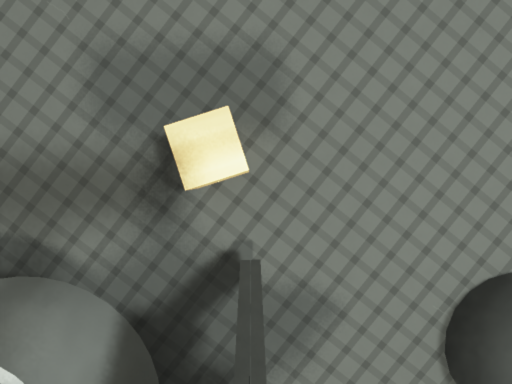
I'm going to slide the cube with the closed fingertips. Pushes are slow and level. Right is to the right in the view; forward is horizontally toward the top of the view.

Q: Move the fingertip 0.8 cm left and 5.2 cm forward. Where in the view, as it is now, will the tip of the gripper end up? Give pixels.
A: [229, 140]

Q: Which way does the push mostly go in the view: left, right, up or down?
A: up

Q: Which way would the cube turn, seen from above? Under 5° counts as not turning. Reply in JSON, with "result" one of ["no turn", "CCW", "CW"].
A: {"result": "CCW"}

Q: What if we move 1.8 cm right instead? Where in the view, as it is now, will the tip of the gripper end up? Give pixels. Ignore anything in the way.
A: [296, 272]
